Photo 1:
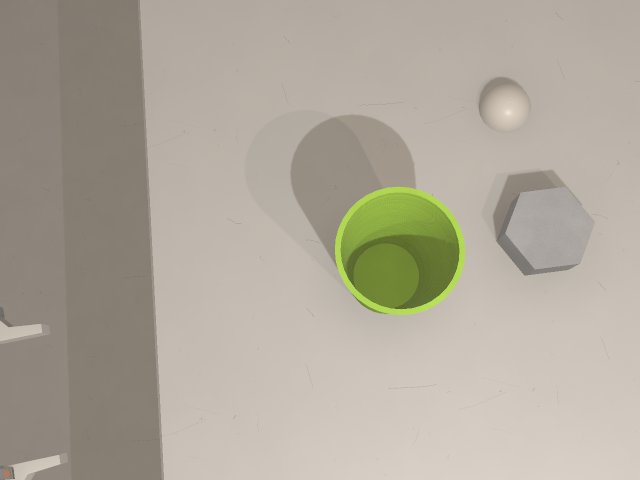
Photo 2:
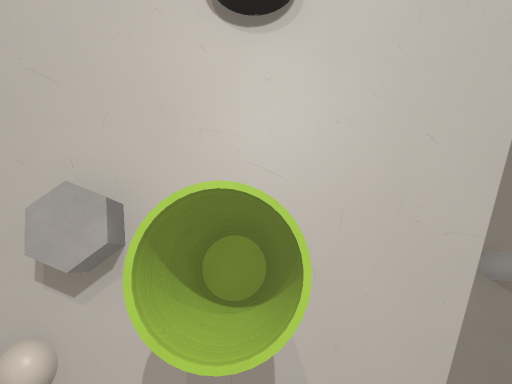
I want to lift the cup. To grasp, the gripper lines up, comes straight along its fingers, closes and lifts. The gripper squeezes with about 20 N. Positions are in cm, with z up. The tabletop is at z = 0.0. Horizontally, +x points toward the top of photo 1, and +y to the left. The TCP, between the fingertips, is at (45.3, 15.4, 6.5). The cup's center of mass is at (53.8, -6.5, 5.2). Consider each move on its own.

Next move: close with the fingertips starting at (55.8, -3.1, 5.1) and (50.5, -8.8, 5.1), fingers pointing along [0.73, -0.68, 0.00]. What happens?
It's held firmly, and lifts cleanly.

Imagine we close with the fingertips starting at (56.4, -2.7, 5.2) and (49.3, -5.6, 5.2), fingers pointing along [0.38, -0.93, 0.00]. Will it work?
No

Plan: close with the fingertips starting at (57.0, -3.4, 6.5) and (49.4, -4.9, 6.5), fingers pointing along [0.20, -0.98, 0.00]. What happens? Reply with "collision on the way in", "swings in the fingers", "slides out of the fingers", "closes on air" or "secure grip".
slides out of the fingers

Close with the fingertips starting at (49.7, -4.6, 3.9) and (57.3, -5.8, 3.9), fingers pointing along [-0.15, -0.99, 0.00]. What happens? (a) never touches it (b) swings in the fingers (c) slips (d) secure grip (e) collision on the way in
d

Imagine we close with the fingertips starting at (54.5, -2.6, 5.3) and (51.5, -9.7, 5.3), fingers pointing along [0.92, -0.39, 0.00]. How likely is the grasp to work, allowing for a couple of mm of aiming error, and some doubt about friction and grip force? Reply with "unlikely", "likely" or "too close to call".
likely

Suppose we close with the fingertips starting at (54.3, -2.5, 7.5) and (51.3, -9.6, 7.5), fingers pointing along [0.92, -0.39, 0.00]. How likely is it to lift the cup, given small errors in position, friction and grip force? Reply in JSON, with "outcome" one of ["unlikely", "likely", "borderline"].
{"outcome": "likely"}
